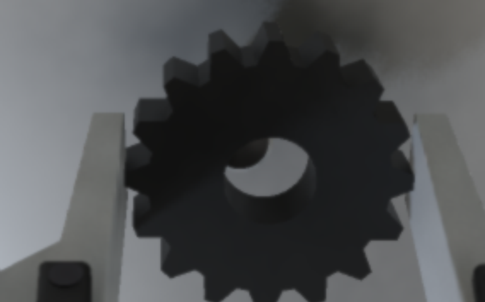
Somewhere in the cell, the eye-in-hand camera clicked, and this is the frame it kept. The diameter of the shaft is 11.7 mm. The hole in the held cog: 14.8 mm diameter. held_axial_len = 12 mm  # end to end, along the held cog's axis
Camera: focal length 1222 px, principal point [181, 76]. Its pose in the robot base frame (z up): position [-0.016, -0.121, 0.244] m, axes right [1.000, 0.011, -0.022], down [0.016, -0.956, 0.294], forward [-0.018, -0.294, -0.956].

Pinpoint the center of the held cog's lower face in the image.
[264, 155]

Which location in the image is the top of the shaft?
[239, 142]

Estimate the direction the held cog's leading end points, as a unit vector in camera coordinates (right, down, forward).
[-0.01, -0.29, 0.96]

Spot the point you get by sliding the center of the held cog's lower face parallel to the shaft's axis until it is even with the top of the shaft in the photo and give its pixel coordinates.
[262, 140]

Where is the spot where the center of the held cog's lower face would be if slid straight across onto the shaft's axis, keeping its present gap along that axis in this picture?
[241, 158]

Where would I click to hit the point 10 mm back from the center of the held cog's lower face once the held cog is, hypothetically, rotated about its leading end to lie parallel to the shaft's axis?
[267, 177]

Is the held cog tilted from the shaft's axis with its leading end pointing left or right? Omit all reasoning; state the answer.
left

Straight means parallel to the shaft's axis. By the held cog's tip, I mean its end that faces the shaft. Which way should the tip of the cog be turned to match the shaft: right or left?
Right

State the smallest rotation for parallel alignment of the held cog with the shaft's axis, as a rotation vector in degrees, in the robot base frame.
[0, -2, 0]

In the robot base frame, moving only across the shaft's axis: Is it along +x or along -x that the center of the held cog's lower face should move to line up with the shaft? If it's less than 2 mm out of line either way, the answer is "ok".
-x

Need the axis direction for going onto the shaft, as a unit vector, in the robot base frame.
[0.00, 0.00, -1.00]
